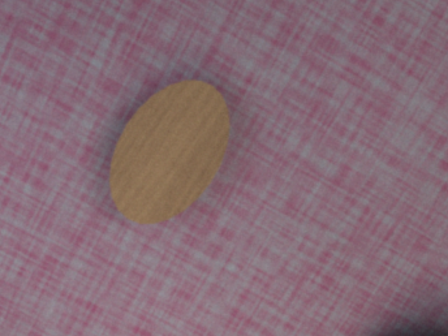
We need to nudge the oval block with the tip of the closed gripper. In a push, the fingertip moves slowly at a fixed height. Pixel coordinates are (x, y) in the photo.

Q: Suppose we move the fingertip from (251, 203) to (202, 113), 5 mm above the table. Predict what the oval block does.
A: It slides, and turns counterclockwise by about 45° (seen from above).
